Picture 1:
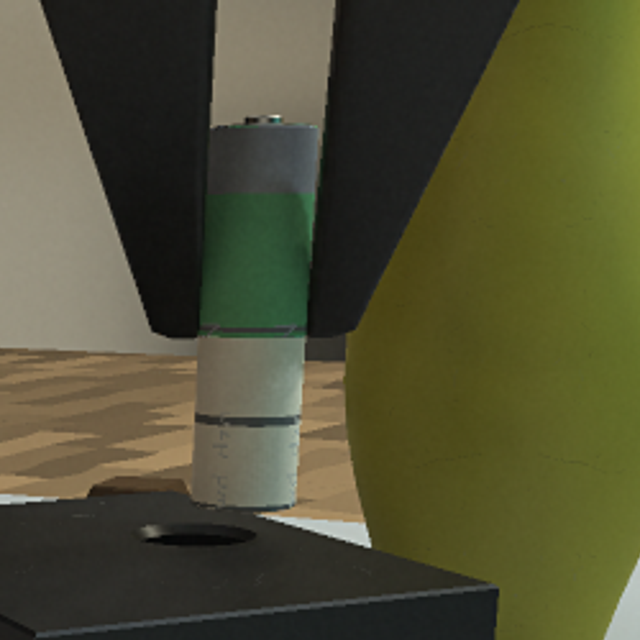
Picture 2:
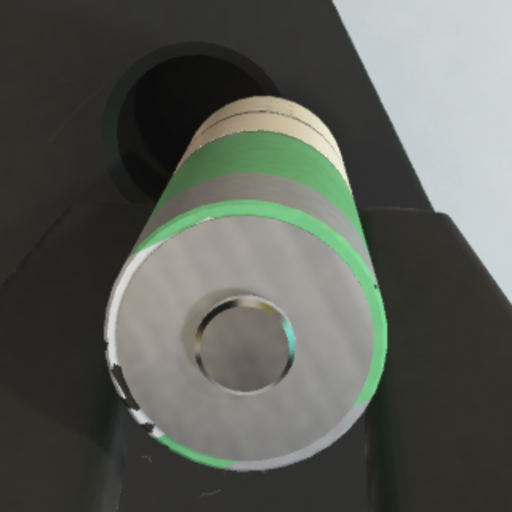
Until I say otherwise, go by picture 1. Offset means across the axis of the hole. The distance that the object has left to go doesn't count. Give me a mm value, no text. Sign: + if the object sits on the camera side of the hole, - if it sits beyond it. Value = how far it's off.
2.1
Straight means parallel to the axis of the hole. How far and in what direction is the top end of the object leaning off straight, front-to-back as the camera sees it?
2° away from the camera
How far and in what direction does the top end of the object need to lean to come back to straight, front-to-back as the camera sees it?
2° toward the camera
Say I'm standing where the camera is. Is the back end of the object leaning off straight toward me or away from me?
Away
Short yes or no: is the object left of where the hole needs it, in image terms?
No
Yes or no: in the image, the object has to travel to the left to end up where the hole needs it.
Yes
